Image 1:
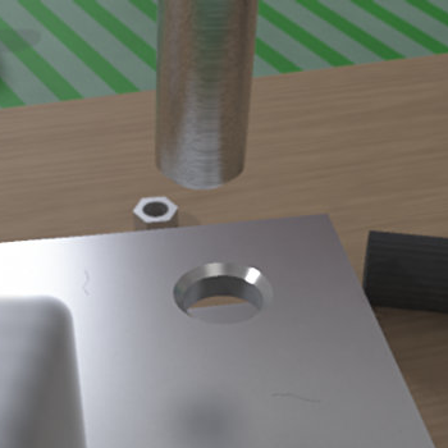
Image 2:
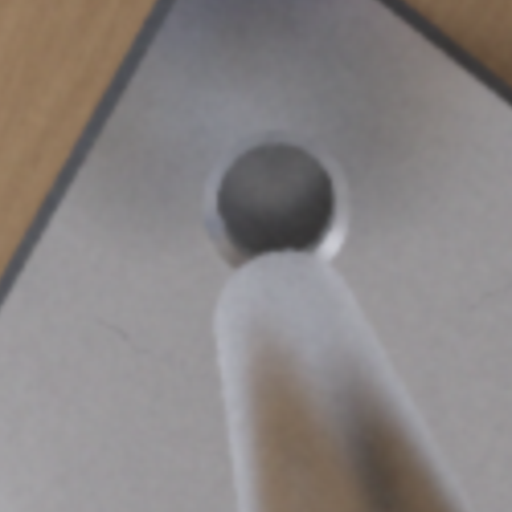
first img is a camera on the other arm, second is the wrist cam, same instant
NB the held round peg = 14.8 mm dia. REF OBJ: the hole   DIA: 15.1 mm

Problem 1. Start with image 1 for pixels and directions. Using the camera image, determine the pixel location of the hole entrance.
[222, 292]
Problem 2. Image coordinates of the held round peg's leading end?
[199, 171]
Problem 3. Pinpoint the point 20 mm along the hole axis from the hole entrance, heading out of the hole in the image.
[223, 201]
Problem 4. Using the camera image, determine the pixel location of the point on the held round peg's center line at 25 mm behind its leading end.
[206, 28]
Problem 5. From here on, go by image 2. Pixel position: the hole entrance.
[277, 209]
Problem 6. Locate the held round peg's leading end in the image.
[284, 317]
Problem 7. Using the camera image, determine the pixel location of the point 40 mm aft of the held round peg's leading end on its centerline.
[330, 456]
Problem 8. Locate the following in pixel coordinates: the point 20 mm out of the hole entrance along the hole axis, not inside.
[281, 246]
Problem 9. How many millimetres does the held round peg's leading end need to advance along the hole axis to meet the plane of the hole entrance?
28 mm
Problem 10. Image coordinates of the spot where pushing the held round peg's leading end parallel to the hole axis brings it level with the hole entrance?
[277, 253]
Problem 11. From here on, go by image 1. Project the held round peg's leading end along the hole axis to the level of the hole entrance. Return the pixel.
[201, 305]
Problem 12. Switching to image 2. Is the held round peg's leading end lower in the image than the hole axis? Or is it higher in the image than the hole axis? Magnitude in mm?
Lower, 6 mm
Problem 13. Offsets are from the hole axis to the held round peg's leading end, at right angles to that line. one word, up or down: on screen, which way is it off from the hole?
down
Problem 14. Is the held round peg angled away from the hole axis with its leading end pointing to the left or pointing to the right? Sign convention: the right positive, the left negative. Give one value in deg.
-3
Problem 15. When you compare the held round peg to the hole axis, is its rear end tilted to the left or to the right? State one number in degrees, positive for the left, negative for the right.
-3
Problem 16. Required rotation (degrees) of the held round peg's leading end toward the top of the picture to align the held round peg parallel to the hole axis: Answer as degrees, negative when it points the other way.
+1
